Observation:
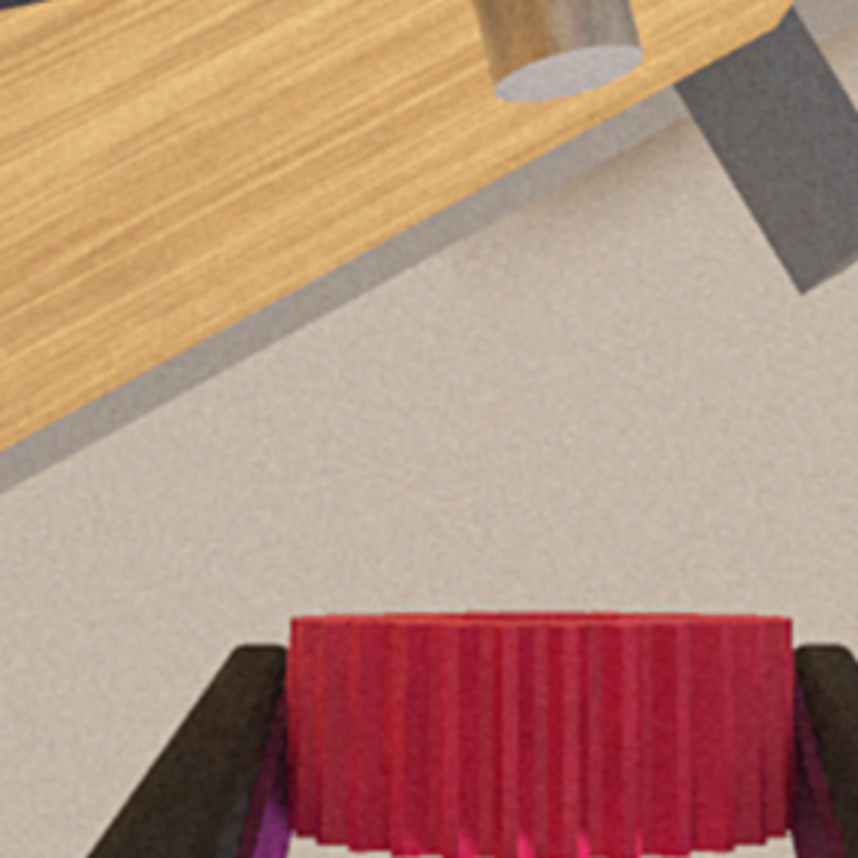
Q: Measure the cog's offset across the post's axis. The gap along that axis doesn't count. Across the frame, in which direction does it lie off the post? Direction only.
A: left

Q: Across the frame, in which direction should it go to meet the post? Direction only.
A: right

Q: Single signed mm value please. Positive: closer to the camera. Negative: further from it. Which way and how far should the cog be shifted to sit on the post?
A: -8.6

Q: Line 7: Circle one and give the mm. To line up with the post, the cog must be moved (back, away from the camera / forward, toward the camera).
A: Back, away from the camera, 8.6 mm

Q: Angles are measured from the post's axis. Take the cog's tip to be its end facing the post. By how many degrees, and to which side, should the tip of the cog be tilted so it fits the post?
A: 13.7° to the left

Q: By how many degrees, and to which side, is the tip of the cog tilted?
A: 13.7° to the right

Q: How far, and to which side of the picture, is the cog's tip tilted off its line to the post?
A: 13.7° to the right
